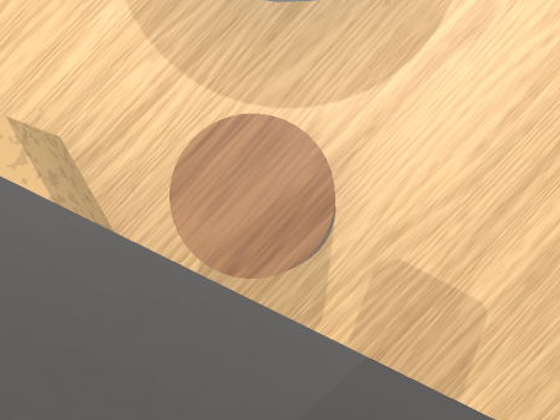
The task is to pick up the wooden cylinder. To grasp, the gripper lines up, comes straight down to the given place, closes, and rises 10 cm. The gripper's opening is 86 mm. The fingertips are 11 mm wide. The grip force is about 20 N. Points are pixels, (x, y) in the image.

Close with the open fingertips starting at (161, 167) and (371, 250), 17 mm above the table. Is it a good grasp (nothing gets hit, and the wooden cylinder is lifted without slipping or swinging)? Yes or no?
Yes
